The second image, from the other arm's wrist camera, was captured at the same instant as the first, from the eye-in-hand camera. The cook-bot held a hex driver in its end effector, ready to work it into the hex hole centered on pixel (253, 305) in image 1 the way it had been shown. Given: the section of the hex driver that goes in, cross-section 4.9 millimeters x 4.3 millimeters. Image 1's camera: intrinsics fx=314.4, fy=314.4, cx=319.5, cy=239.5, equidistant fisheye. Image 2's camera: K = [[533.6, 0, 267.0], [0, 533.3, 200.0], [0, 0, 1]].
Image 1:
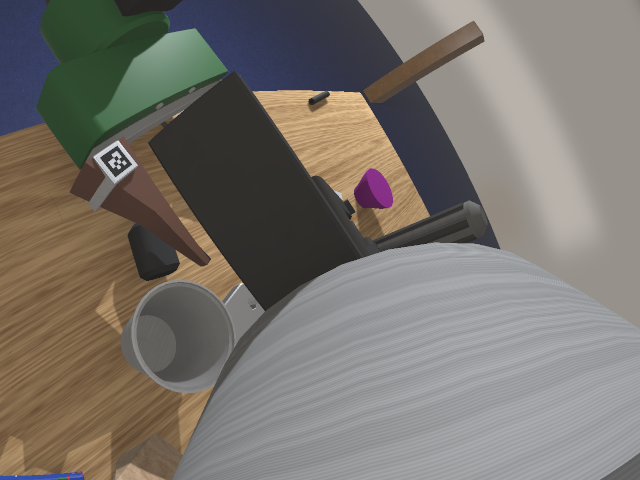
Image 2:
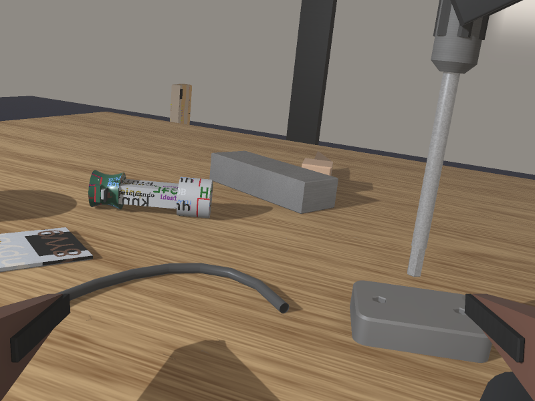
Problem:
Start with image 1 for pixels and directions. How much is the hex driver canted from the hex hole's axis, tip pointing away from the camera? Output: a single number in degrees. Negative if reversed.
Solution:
0.0

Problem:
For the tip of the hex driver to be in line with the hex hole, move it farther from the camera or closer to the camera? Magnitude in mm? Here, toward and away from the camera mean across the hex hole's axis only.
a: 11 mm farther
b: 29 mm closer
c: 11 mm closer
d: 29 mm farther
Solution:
a

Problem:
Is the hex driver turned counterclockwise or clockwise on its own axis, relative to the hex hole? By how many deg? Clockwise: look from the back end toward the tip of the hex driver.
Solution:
Can't tell exactly from this view: somewhere between 13.0 degrees clockwise and 20.0 degrees counterclockwise. A closer look or another angle would help.
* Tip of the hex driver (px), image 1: [250, 301]
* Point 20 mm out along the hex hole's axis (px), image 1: [270, 299]
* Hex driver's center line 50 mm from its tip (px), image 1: [304, 283]
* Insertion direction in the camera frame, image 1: [-0.70, 0.33, 0.63]
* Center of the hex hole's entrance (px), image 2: [379, 299]
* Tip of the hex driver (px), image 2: [413, 274]
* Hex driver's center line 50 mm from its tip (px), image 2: [441, 125]
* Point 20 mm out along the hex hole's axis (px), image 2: [388, 246]
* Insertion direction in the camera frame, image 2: [-0.10, 0.96, 0.26]
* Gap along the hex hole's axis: 14 mm
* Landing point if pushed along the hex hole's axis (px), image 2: [406, 313]
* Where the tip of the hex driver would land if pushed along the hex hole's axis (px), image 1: [238, 305]

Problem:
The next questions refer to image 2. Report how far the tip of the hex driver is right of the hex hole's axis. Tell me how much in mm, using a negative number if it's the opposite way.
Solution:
10

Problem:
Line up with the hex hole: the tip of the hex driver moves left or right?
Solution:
Left
